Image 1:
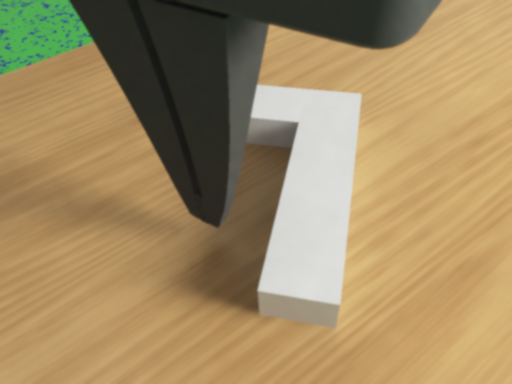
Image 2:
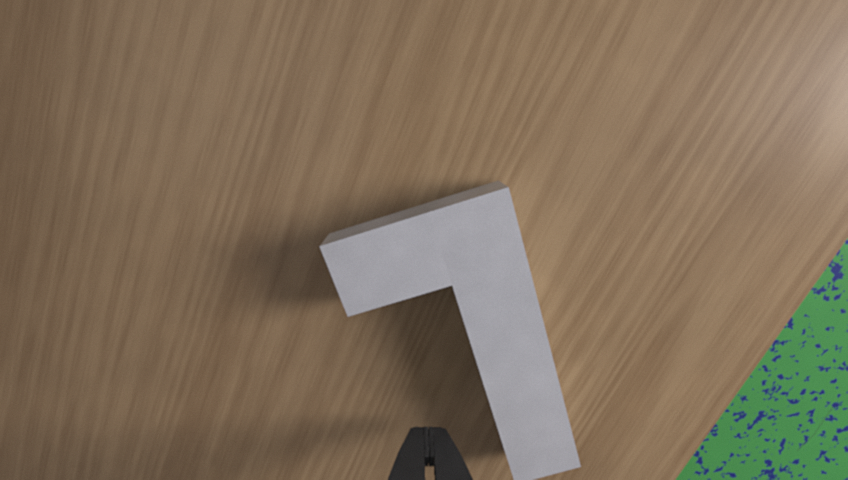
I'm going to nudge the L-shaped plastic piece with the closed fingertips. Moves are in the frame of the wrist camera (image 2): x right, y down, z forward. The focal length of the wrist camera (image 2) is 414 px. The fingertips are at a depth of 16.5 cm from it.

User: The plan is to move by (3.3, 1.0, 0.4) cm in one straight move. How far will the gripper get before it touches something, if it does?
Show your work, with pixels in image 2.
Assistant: Path of the gripper's tip: (427, 431) to (509, 451)
Height above the table: 1.1 cm to 1.1 cm
After 2.3 cm, a finger hits the L-shaped plastic piece at (505, 450).
Answer: About 2.3 cm

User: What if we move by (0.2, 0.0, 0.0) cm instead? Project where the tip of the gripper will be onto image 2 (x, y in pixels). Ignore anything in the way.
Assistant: (432, 431)
